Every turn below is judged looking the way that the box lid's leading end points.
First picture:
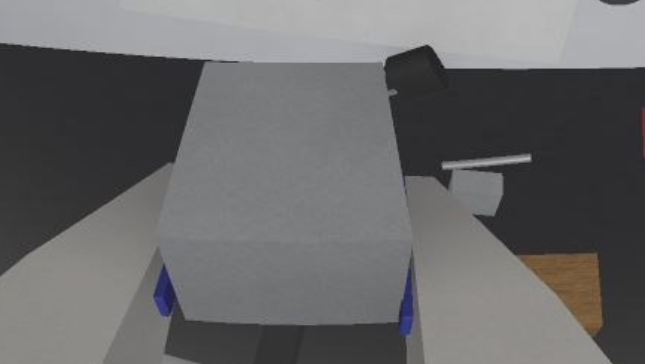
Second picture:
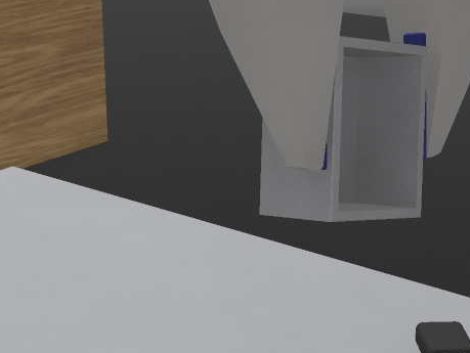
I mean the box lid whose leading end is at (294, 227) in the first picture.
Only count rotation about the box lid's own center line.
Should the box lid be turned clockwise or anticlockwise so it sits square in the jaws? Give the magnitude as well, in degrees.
4° clockwise
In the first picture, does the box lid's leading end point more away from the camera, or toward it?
Away
